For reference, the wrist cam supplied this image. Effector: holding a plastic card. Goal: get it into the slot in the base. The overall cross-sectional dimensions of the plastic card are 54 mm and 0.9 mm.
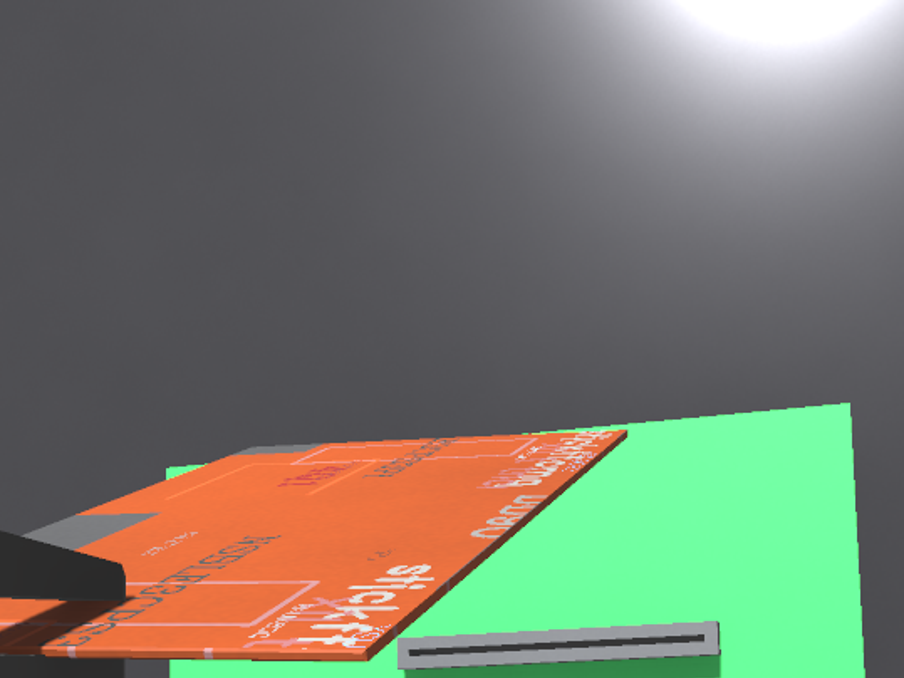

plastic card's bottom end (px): x=431, y=441
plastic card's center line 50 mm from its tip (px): x=257, y=532
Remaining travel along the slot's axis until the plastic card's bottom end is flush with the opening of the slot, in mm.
Hard to tell from nearly end-on: roughly 43 to 66 mm. A side view would settle it.
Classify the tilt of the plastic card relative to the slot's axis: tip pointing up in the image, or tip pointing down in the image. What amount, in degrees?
up, 21°
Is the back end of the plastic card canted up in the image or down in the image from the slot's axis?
down
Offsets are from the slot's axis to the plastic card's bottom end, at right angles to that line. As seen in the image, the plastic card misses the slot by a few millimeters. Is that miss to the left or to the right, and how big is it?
To the left, 3.6 mm
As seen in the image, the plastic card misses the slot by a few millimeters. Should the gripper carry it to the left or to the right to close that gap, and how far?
To the right, 3.6 mm
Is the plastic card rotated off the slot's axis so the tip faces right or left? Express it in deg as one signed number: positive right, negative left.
4
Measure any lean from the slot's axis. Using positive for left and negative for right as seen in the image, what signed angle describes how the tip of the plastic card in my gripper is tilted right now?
-4°
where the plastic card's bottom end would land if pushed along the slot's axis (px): x=532, y=508
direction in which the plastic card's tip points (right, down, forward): [0.30, -0.32, 0.90]
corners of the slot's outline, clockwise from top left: x=414, y=649, x=698, y=634, x=698, y=641, x=414, y=656
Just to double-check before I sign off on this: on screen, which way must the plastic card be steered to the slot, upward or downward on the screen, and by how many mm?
Downward, 24.9 mm
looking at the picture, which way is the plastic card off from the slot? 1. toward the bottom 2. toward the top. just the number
2
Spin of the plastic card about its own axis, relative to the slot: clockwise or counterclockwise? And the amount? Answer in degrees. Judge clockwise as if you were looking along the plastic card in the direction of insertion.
clockwise, 3°
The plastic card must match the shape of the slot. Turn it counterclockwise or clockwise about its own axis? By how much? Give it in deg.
counterclockwise, 3°
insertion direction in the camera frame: [0.25, 0.05, 0.97]
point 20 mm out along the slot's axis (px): x=526, y=640
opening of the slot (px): x=552, y=645
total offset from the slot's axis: 25.1 mm
